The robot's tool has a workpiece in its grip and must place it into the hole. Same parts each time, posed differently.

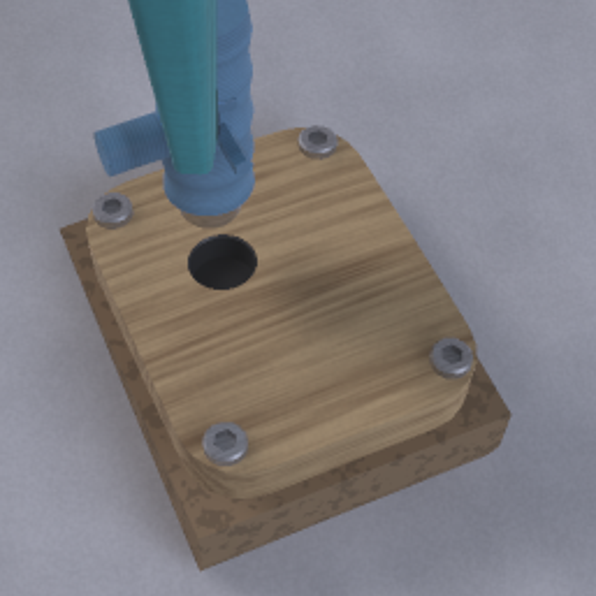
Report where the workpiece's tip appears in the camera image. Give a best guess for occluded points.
[210, 205]

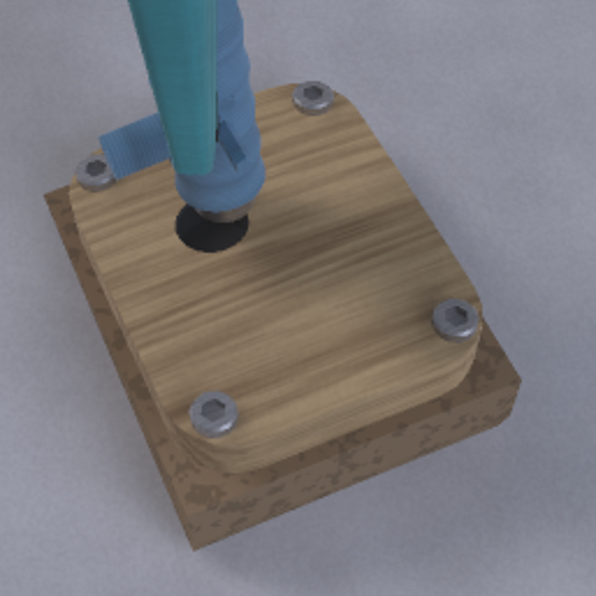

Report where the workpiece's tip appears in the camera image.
[224, 199]

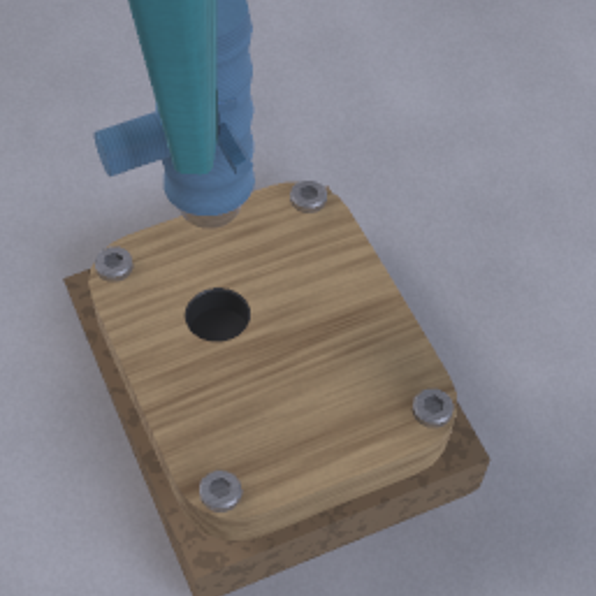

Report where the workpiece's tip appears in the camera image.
[210, 205]

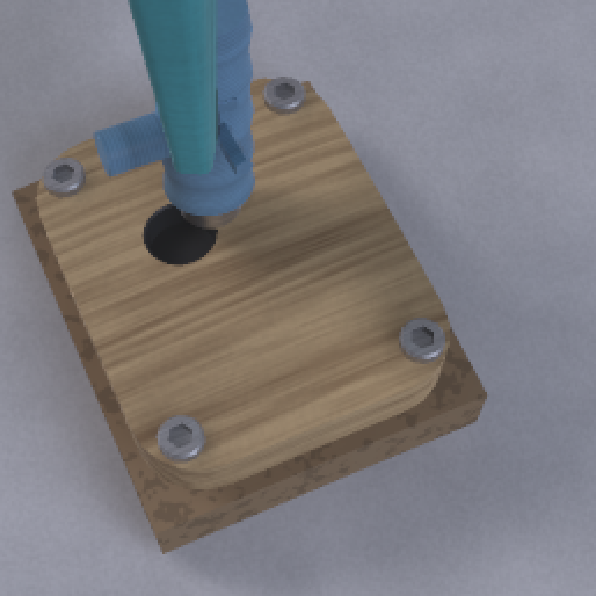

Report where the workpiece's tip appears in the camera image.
[210, 205]

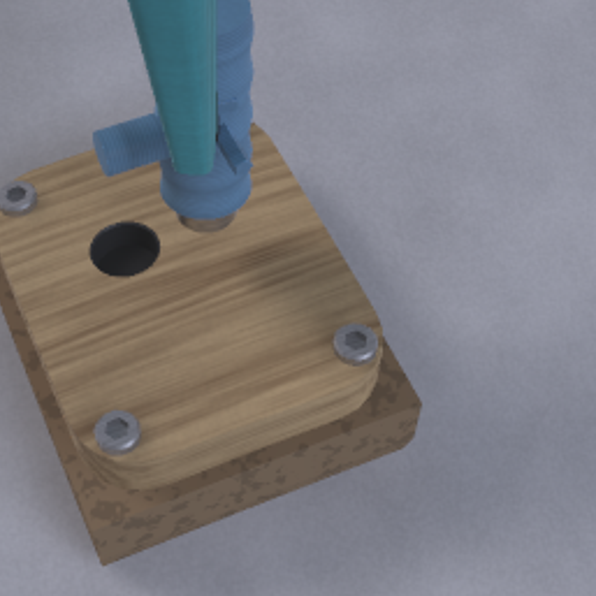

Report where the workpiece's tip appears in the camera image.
[206, 210]

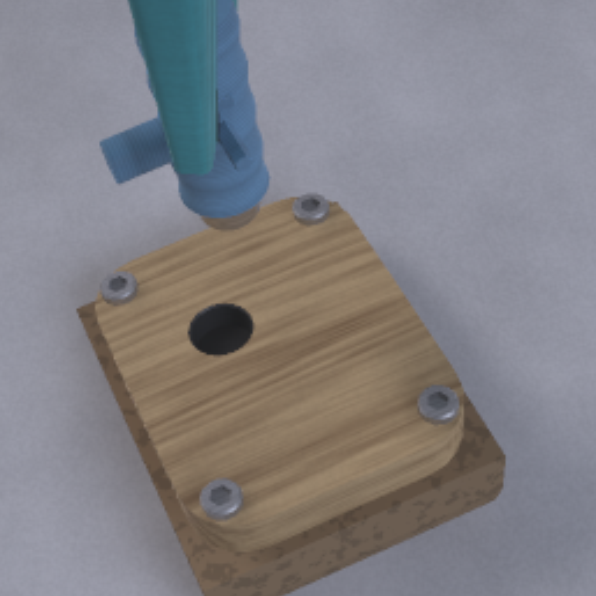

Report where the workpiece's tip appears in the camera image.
[229, 208]

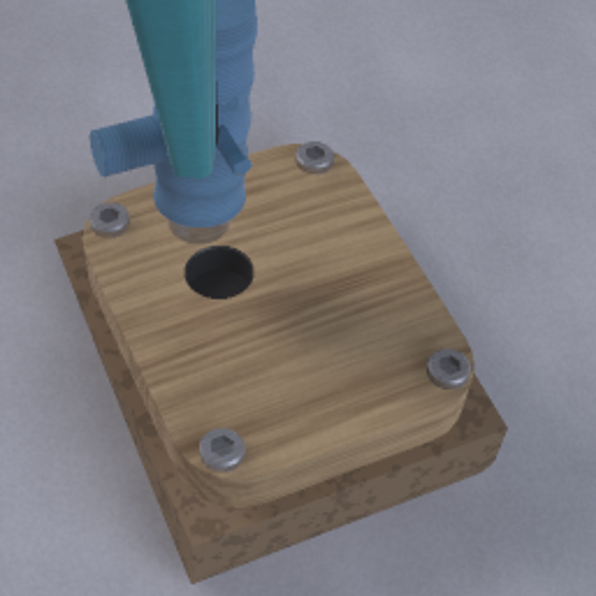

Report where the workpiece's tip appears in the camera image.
[198, 223]

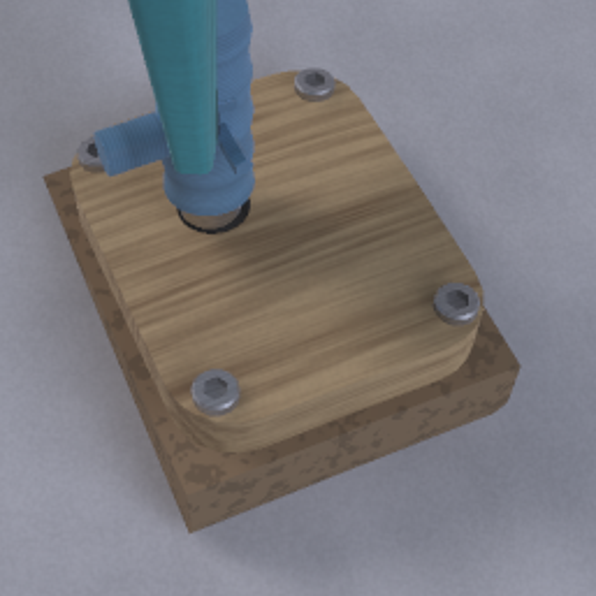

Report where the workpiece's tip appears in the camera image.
[210, 205]
